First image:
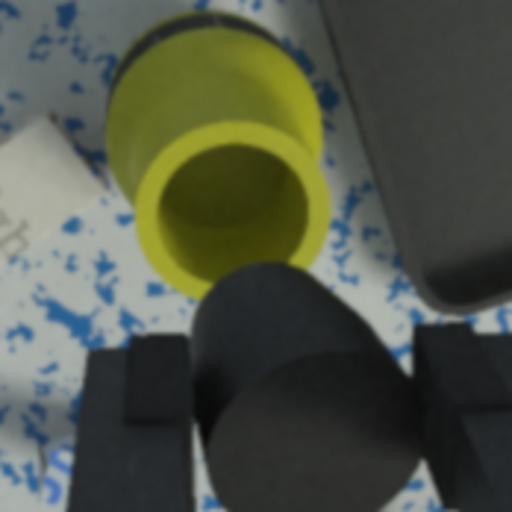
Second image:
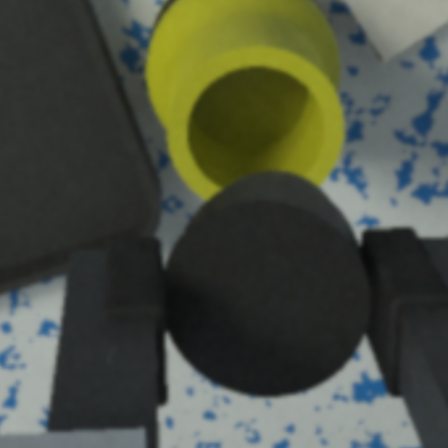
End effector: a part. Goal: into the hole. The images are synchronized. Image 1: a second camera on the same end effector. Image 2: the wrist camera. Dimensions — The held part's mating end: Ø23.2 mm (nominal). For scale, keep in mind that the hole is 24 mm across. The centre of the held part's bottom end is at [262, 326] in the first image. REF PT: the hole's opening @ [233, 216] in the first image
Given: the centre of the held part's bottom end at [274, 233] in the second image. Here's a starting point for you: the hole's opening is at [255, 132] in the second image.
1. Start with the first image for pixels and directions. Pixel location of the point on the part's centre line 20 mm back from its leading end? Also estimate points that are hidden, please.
[306, 421]

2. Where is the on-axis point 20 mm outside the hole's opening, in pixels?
[246, 268]

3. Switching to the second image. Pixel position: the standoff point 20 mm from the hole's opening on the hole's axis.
[263, 173]

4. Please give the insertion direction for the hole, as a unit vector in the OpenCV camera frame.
[0.02, -0.34, 0.94]

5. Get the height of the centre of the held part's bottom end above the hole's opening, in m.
0.0404 m

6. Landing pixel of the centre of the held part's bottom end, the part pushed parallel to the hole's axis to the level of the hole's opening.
[255, 139]

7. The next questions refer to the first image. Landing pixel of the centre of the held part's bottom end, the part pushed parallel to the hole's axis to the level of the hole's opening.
[232, 209]

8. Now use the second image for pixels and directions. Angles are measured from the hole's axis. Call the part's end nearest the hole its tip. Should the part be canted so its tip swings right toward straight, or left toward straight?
Left

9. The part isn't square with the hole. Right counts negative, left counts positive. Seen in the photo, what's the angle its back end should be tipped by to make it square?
-7°

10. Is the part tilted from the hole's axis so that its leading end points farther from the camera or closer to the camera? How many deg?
farther, 7 degrees

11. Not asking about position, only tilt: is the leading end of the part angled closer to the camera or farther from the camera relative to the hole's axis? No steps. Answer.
farther

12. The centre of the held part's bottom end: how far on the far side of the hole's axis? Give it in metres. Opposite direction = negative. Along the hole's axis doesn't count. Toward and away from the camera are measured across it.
+0.0012

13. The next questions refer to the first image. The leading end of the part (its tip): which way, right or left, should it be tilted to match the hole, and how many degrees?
Right, 6°
